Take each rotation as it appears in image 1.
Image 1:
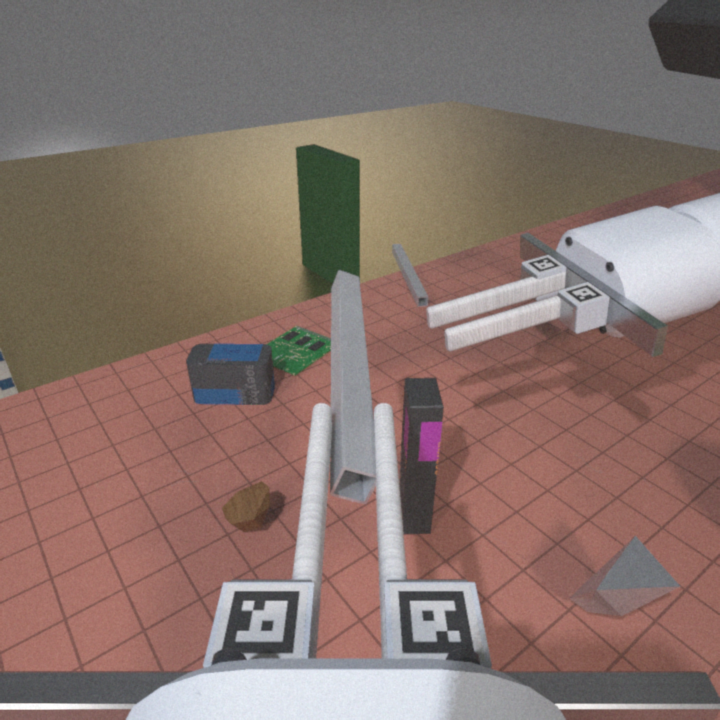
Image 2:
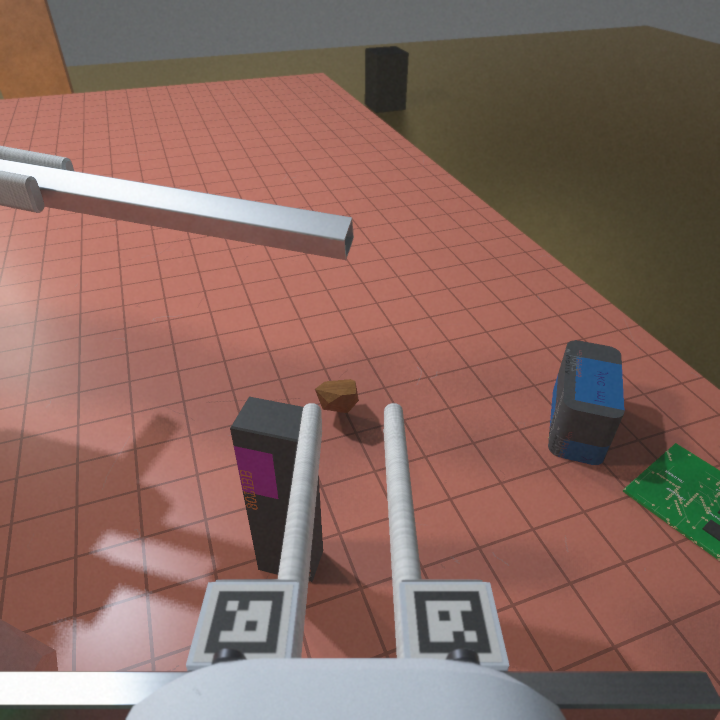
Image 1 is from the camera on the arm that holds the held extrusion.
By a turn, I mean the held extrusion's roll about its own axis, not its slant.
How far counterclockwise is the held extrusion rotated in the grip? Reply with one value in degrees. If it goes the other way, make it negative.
-21
